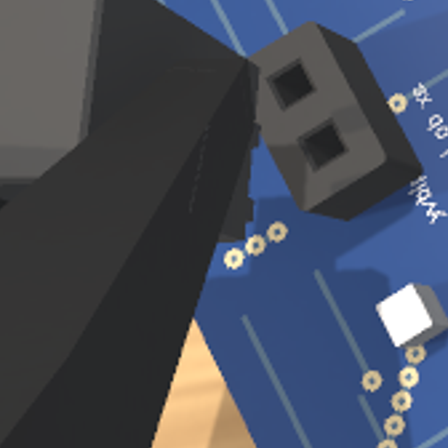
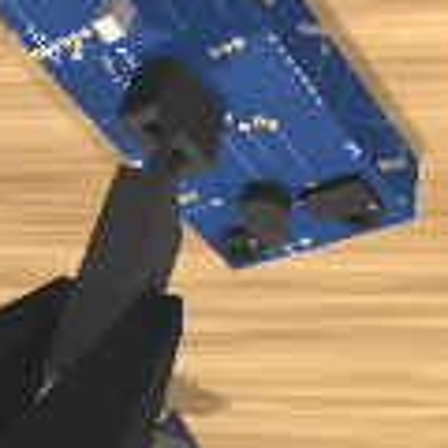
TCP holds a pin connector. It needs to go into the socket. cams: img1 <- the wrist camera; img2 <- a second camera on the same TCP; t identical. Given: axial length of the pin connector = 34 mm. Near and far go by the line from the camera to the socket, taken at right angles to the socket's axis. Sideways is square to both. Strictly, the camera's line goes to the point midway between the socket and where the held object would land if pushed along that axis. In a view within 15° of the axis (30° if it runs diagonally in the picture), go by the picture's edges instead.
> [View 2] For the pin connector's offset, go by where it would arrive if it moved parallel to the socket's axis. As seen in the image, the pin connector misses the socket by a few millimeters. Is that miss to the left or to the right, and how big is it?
To the right, 0.9 mm
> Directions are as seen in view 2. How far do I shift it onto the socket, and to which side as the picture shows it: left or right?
0.9 mm to the left
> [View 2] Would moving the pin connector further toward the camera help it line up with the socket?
No
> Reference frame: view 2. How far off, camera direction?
5.0 mm too close to the camera.
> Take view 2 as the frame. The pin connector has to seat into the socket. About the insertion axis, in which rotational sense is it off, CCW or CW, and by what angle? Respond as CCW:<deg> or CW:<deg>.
CW:30
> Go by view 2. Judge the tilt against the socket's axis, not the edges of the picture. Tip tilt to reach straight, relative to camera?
4° away from the camera.
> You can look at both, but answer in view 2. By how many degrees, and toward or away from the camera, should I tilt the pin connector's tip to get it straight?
4 degrees, away from the camera.
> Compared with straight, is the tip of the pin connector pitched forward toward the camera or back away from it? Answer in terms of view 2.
The tip is pitched forward toward the camera.
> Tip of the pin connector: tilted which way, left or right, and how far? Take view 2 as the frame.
3° to the right
